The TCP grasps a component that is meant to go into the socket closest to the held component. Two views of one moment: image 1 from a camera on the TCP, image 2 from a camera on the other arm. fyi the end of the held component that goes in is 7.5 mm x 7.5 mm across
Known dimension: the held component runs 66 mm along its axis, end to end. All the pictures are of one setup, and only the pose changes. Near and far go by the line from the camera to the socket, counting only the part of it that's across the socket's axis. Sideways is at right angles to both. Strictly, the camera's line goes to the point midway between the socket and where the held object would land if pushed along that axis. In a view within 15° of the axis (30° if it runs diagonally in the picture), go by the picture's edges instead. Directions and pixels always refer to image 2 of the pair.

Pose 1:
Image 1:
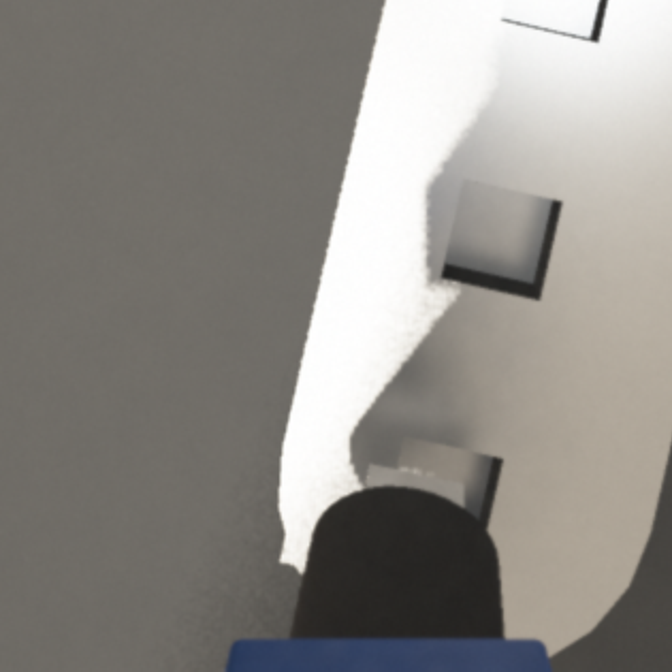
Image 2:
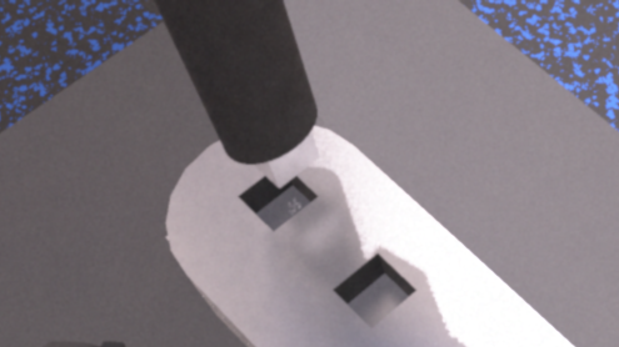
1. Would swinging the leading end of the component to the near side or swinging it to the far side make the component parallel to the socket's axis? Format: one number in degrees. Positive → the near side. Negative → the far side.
-2

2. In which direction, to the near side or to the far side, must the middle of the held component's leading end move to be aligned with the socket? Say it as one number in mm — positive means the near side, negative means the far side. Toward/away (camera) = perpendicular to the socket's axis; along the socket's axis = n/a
1

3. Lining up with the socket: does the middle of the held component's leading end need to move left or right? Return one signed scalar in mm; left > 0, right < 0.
3

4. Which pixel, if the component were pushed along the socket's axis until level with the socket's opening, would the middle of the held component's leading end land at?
[294, 183]

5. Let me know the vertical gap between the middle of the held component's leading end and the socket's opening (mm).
7

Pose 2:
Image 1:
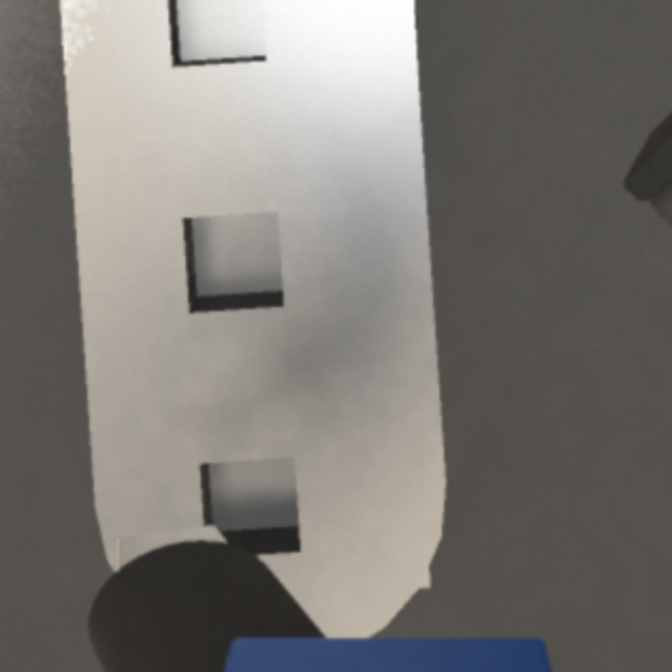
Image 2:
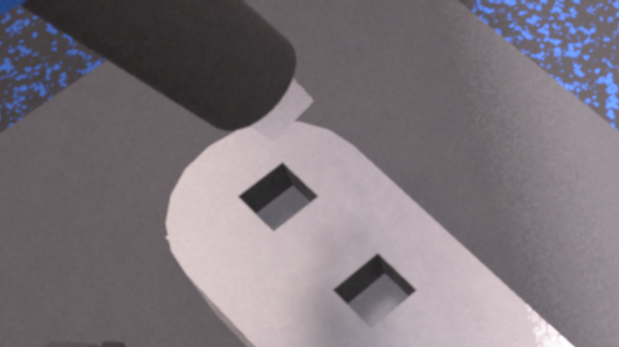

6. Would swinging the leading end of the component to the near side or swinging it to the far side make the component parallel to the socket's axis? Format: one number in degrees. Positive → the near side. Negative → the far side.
8

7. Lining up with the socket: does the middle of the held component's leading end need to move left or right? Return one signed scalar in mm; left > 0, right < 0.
5

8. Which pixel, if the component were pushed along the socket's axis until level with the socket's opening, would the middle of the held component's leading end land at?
[311, 185]

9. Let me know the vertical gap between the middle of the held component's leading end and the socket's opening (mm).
19

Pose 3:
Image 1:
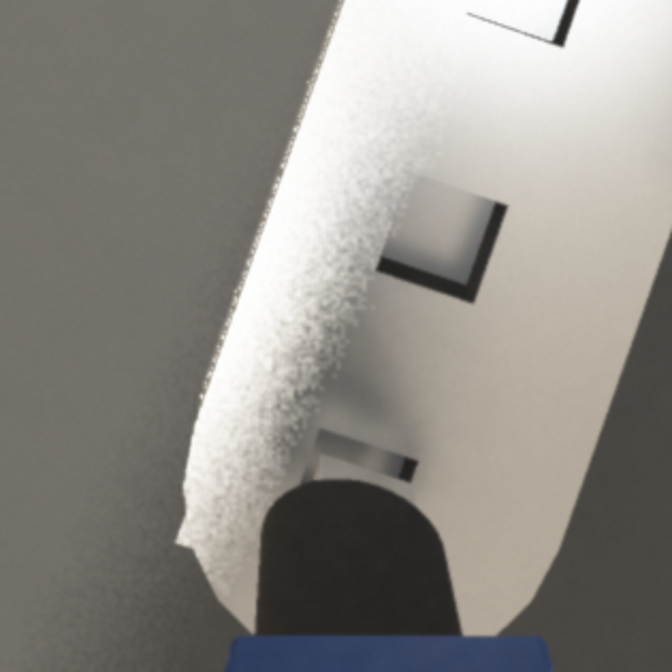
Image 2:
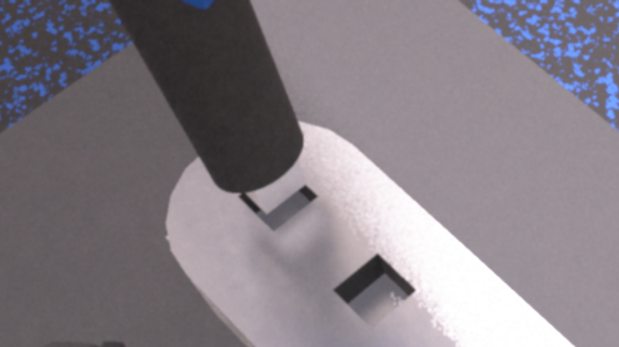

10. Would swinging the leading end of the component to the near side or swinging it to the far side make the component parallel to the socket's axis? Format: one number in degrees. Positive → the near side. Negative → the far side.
0

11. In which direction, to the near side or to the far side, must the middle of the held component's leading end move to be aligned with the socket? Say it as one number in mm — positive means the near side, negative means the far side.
0

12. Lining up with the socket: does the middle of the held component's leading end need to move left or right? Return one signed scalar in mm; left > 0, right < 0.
0

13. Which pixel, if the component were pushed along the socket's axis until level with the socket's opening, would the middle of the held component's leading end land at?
[276, 194]

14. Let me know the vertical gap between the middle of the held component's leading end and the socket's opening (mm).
3
